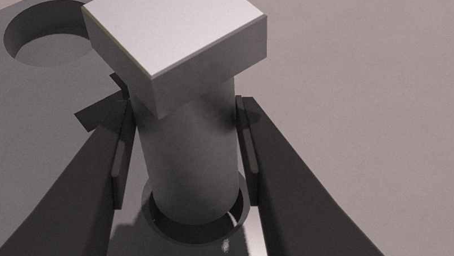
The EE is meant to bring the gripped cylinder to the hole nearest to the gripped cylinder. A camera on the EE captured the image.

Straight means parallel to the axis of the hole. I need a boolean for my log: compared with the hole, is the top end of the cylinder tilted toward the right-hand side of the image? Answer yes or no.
no
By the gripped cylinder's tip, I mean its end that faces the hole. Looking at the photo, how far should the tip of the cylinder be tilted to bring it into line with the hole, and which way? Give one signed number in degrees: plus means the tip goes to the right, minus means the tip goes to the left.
-3°
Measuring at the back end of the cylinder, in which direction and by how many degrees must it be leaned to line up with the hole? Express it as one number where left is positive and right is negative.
-3°
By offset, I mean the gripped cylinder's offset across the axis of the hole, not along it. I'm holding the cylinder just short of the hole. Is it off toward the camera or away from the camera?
It's off away from the camera.
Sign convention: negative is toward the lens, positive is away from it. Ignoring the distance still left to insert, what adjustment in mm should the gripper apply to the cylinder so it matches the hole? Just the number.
-3.2
